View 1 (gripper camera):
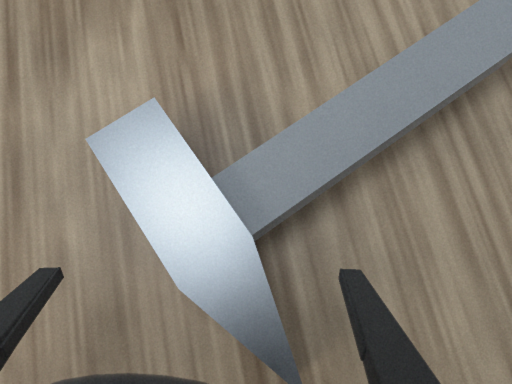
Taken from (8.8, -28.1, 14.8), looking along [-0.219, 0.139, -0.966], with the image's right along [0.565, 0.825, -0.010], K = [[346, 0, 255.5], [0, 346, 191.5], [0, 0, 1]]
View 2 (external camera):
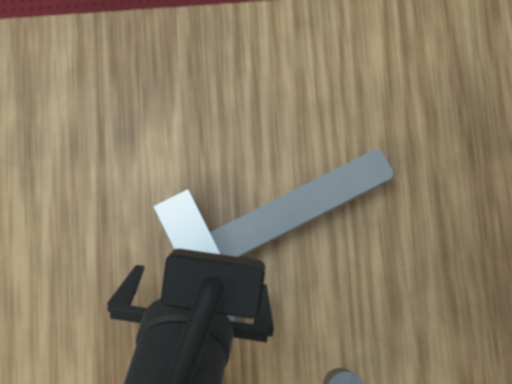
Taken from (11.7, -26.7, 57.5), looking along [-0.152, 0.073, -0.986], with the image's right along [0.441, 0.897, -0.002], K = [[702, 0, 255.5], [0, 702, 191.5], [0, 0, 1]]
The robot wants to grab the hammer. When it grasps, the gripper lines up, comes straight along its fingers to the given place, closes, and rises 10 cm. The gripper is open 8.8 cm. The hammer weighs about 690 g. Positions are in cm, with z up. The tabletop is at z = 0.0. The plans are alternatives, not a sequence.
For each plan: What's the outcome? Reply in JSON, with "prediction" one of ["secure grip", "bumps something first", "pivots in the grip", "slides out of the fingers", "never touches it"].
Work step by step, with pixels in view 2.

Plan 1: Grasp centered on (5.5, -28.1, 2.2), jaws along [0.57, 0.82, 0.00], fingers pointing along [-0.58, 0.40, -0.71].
Open fingertips: (151, 238) and (262, 255)
Their height above the table: 2.2 cm
Way in: clear.
The fingers overlap it by 1.3 cm from their tips.
They meet a corner or a slope.
That's too steep for friction to hold.
Answer: {"prediction": "slides out of the fingers"}

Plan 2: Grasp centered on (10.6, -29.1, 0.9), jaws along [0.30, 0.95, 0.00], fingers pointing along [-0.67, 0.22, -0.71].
Open fingertips: (169, 320) and (279, 304)
Their height above the table: 0.9 cm
Way in: clear.
The fingers overlap it by 2.5 cm from their tips.
Width at the pads: 1.1 cm
Once gripped, the pads press on it about 15° from head-on.
Weight: about 690 g
Center of mass: (207, 248)
That's more twist than the pads can resist.
Answer: {"prediction": "pivots in the grip"}
